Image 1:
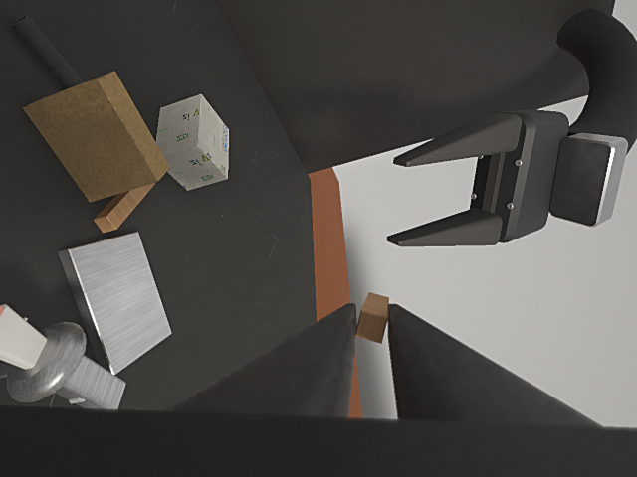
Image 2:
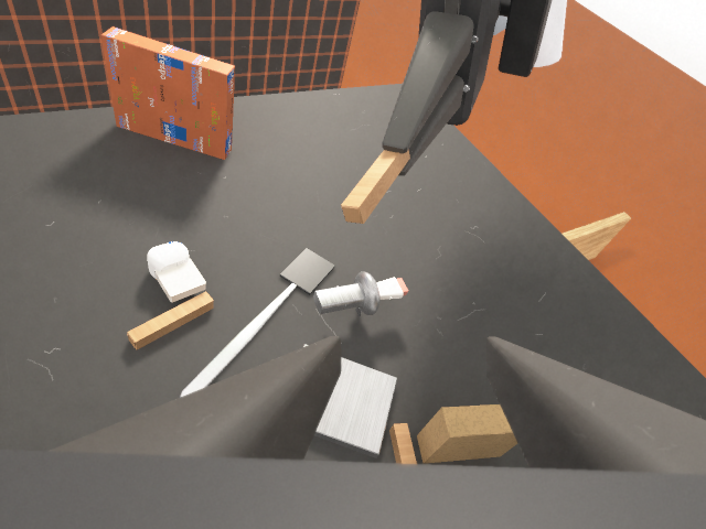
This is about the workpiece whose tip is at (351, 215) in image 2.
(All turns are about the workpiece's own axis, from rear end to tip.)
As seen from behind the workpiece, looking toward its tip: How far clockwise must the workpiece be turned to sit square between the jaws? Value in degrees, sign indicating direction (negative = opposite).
-15

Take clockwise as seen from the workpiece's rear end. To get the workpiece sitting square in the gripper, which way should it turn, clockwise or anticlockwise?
anticlockwise
